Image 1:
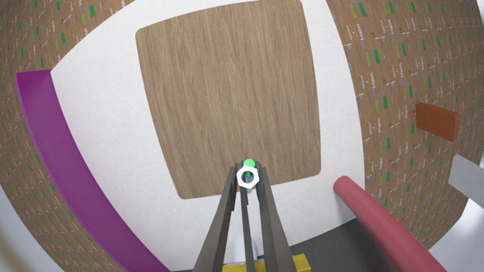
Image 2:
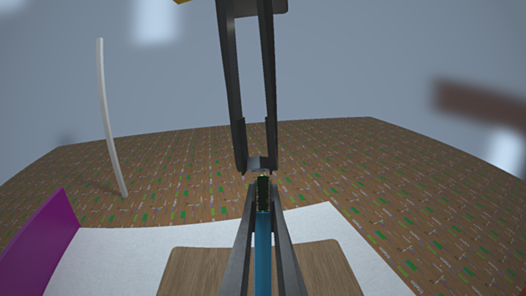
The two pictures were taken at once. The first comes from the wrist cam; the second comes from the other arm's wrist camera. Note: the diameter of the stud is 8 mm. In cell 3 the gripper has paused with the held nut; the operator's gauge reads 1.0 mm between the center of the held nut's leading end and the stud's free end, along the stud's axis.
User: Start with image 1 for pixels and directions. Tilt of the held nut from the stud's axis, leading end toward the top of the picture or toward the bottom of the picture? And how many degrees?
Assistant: 7 degrees up
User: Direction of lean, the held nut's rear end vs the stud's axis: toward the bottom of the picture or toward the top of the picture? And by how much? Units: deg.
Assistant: 7 degrees down
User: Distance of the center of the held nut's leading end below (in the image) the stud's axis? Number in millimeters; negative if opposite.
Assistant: +9.6
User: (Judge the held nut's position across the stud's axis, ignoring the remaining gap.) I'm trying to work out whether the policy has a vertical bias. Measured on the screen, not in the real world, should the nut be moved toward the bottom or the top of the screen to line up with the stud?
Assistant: Top
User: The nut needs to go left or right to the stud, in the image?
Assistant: Right
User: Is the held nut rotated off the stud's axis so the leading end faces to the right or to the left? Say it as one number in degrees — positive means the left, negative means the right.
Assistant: -1
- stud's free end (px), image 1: (249, 164)
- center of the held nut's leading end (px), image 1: (247, 177)
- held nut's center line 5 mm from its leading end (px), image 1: (247, 177)
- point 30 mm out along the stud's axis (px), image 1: (250, 148)
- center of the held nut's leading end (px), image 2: (258, 170)
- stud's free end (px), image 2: (262, 176)
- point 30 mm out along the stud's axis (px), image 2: (262, 131)
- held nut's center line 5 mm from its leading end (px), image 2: (258, 162)
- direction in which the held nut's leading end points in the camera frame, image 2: [0.03, 0.96, -0.27]
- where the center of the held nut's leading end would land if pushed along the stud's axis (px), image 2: (258, 172)
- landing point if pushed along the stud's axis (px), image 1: (247, 178)
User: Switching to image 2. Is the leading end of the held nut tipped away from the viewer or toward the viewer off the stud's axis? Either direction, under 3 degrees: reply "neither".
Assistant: away
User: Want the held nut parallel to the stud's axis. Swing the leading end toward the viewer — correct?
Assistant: yes
